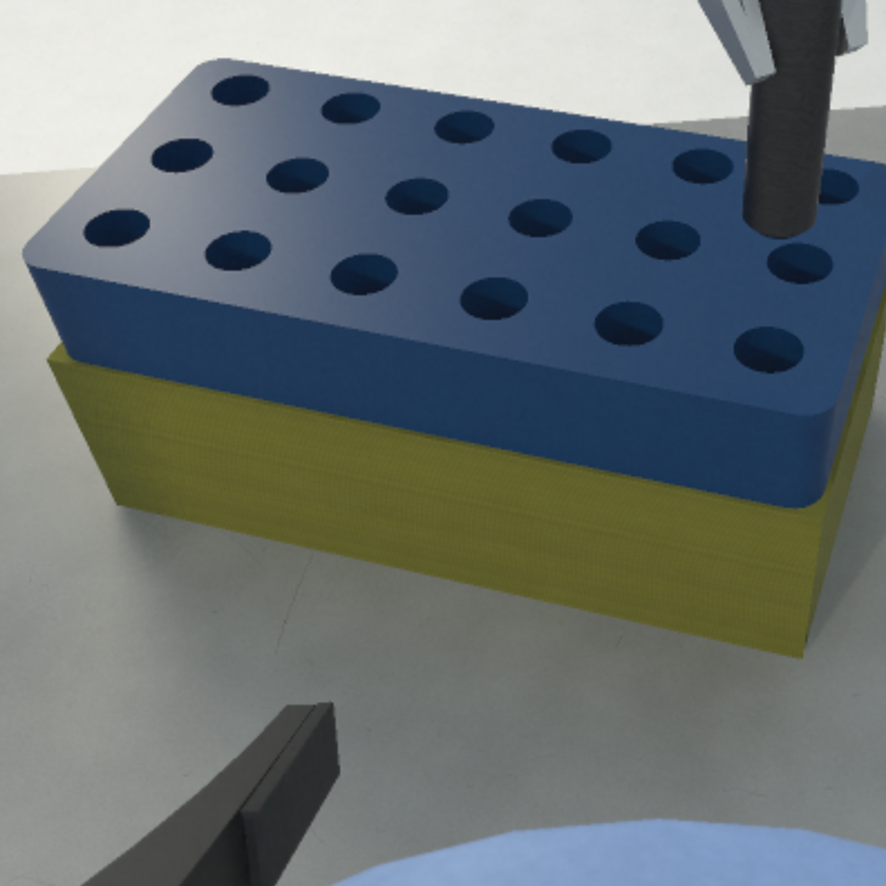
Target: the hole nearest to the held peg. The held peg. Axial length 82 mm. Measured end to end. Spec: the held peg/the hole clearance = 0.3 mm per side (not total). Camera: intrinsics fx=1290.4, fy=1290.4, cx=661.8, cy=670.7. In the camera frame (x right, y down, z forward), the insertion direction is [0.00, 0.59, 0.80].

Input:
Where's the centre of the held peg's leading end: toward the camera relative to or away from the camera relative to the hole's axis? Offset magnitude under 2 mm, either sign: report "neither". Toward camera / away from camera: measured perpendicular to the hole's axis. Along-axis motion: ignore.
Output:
Away
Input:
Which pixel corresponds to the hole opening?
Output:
(768, 349)
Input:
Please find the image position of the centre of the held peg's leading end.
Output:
(778, 222)
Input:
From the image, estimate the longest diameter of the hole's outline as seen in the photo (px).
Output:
71 px
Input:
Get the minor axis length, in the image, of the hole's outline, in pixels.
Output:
46 px
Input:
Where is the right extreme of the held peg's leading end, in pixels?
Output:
(805, 224)
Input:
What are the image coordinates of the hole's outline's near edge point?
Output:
(766, 373)
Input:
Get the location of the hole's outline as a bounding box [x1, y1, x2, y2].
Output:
[733, 326, 804, 373]
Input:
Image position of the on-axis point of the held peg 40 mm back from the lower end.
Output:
(796, 31)
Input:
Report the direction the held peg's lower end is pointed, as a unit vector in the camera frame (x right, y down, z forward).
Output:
[-0.01, 0.59, 0.81]
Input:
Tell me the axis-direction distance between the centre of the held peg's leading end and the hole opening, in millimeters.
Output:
30 mm
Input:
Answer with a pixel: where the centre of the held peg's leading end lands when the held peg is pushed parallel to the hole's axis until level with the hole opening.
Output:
(768, 338)
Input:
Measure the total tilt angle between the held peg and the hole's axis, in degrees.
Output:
1 deg
